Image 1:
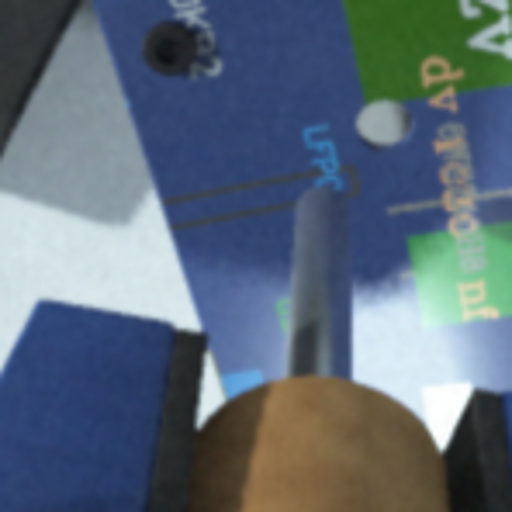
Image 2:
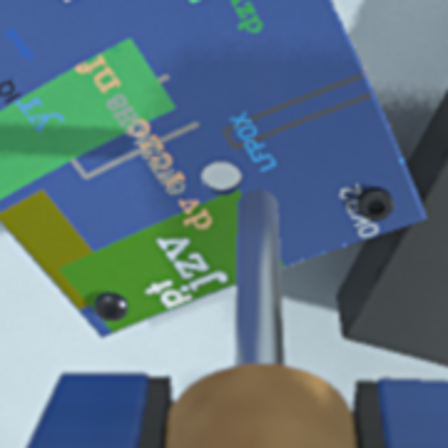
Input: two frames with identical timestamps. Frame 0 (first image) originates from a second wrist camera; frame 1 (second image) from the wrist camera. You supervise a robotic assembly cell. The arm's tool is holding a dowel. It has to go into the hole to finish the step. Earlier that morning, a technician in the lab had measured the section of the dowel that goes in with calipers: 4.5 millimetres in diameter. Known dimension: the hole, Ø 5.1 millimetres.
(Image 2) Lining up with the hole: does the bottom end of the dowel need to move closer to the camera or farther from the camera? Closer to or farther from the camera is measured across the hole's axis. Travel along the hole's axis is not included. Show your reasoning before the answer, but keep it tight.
Image 2: leading end at (257, 205), hole at (221, 179)
Image 1: leading end at (323, 210), hole at (384, 126)
Let g be the gap along the axis, d the offset away from image 2's camera, and s the offset to the right in image 2
s ≈ 4.4 mm
In image 2 it looks 2.8 mm out along the axis: 0.52 g + 0.85 d - 0.04 s = 2.8
In image 1 it looks 6.4 mm out along the axis: 0.41 g - 0.85 d - 0.33 s = 6.4
Solving: g = 11.6 mm, d = -3.6 mm
=> Farther
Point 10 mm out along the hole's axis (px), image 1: (388, 177)
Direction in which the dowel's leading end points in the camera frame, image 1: [0.03, -0.71, 0.70]
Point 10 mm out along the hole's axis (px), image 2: (218, 223)
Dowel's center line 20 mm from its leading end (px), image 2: (259, 325)
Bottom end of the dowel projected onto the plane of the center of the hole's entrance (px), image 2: (256, 155)
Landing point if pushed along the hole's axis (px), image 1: (325, 149)
